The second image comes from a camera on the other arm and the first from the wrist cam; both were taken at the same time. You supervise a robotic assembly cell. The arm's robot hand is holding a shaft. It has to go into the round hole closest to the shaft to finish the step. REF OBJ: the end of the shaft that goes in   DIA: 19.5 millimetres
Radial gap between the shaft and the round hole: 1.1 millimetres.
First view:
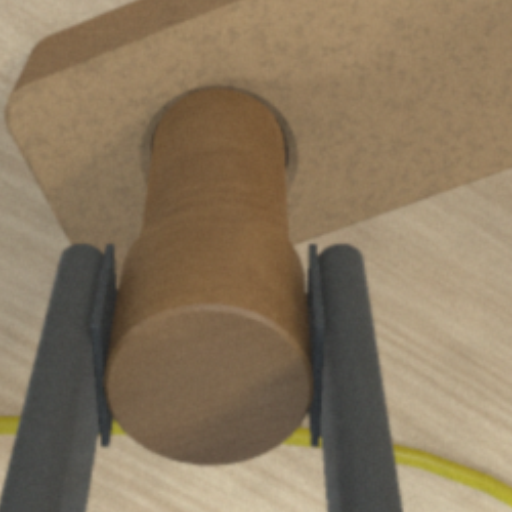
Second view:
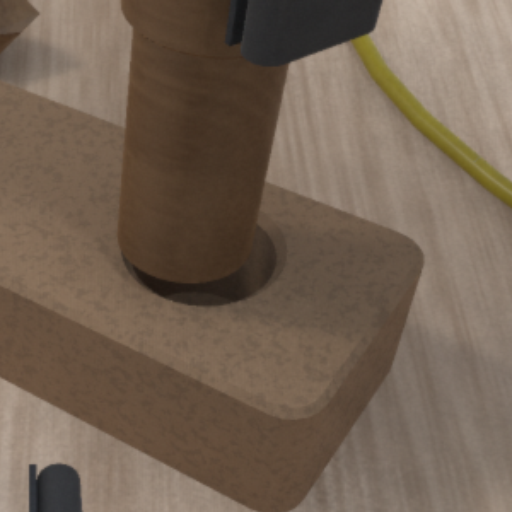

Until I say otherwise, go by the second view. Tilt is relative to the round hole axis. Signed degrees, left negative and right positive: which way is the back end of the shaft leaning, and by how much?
+3.1°
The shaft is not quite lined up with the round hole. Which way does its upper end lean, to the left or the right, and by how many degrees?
To the right, 3.1°
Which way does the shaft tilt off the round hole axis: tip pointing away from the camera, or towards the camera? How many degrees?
Towards, 2.5°
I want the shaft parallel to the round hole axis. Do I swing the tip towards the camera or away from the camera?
Away
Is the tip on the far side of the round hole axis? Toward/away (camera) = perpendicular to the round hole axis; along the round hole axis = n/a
No
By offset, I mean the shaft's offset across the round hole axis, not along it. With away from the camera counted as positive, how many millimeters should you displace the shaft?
2.3 mm
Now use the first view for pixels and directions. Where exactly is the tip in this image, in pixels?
x=218, y=147
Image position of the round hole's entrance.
x=219, y=159
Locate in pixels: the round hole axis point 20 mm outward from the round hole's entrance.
x=216, y=220
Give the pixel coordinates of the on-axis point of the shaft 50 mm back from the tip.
x=209, y=359
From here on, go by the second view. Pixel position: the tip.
x=184, y=237
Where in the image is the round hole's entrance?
x=203, y=247
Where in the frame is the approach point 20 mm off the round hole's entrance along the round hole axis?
x=213, y=136
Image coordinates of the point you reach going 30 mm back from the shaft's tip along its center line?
x=210, y=49
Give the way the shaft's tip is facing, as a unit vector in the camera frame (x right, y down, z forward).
[0.00, 0.65, 0.76]
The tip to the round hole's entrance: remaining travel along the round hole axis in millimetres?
3.8 mm
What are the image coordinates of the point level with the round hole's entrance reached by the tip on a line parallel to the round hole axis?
x=182, y=256
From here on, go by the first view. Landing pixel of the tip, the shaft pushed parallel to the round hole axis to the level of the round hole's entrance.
x=219, y=137
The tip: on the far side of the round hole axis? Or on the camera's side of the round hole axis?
Camera's side
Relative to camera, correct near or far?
Far
